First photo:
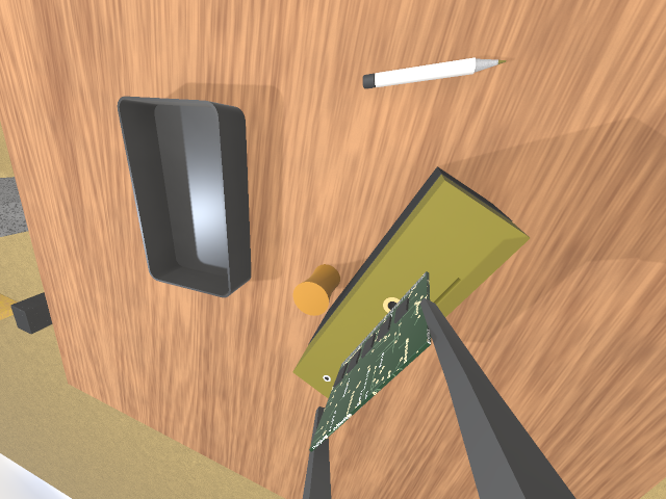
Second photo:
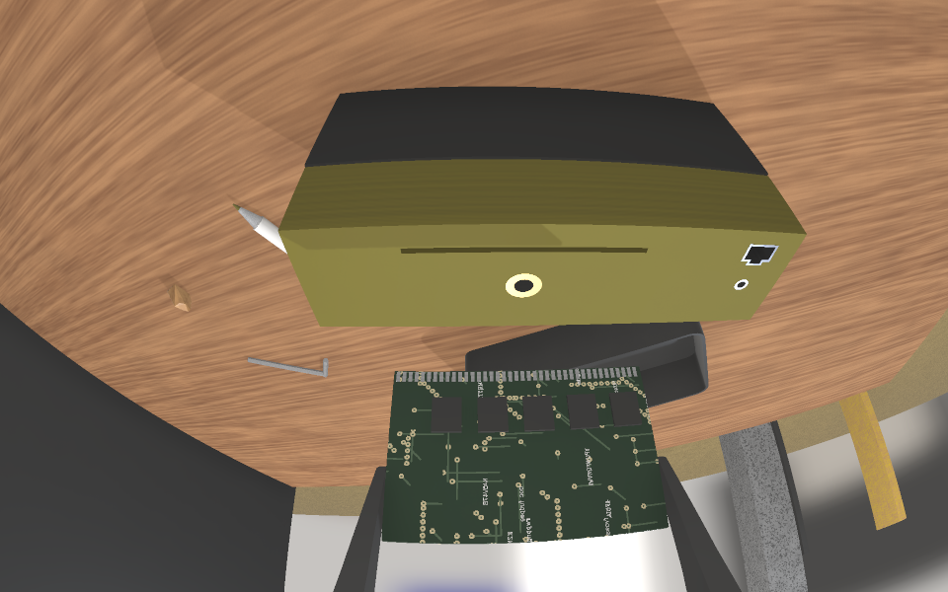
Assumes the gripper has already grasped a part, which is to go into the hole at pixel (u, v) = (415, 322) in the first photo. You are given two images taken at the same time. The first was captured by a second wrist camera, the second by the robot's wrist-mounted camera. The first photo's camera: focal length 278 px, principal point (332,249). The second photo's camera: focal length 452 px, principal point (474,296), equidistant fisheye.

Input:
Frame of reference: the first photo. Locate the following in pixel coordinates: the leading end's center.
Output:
(380,323)

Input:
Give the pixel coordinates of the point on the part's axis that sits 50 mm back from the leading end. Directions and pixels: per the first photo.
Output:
(362,395)

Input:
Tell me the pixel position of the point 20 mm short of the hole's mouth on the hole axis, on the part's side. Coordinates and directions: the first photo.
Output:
(414,341)

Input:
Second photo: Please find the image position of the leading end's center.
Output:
(519,371)

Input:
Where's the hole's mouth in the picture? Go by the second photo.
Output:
(528,249)

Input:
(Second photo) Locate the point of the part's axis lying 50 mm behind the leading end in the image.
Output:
(529,524)

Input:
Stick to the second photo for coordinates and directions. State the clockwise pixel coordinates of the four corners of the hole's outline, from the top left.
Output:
(403,248), (645,247), (643,252), (404,253)

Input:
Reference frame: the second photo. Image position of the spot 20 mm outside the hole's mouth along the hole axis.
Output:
(533,298)

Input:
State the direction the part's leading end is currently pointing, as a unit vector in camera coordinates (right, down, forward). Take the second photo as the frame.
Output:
[-0.01, -0.78, 0.63]

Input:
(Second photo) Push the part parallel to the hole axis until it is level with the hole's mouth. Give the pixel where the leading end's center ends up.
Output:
(514,297)

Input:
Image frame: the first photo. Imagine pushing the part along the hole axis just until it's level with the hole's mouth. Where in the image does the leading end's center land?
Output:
(386,296)

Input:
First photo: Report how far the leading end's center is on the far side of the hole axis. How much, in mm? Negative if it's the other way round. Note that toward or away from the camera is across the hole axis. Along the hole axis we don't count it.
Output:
-14.9

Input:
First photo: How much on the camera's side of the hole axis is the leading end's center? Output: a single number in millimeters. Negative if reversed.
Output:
+14.9

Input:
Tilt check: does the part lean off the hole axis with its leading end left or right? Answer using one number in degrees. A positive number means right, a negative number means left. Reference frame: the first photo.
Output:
0.0

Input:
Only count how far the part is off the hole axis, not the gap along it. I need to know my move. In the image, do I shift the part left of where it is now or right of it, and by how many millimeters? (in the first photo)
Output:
Right of it, 20.3 mm

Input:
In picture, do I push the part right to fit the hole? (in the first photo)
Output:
Yes

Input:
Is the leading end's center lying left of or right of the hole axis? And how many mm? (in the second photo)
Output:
Left, 6.4 mm

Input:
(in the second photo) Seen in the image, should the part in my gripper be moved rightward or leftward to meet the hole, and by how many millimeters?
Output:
Rightward, 6.4 mm
